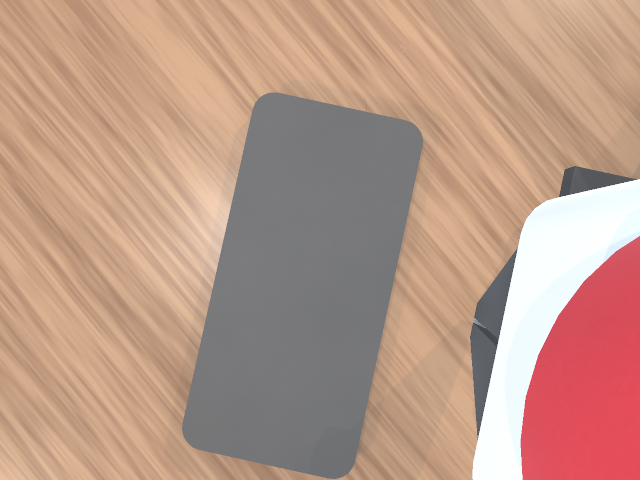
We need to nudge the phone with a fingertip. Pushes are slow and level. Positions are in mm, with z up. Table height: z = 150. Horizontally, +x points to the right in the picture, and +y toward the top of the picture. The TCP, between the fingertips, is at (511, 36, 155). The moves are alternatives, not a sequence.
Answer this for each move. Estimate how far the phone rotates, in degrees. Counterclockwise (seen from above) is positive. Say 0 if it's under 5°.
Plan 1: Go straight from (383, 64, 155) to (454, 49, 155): 0
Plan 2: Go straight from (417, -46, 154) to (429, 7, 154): 0
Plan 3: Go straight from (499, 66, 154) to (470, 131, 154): 13
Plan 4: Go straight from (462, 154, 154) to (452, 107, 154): 0
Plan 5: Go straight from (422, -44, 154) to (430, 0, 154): 0
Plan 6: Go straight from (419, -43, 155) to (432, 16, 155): 0
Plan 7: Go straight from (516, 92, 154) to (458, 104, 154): 17
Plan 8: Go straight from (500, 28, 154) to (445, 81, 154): 27
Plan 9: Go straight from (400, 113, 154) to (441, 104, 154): -16
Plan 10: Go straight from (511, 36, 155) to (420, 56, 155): 0
